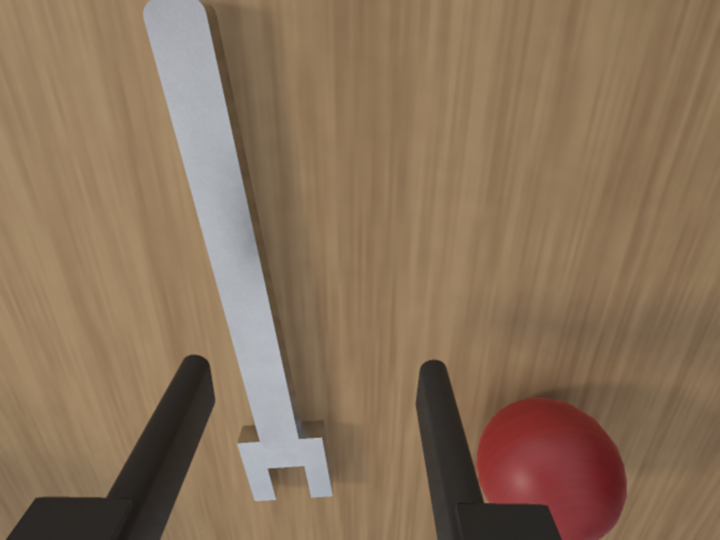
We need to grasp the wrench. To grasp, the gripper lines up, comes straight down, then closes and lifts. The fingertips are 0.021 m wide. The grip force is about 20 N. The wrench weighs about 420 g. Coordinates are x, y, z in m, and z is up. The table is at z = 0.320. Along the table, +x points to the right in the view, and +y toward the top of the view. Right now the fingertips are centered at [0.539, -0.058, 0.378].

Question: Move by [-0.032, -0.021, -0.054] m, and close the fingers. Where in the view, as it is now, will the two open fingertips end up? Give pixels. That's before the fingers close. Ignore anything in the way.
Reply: [184, 332] and [325, 335]

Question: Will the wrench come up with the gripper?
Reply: Yes

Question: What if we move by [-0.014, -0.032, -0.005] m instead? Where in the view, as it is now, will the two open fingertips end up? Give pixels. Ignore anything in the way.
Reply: [194, 440] and [370, 443]
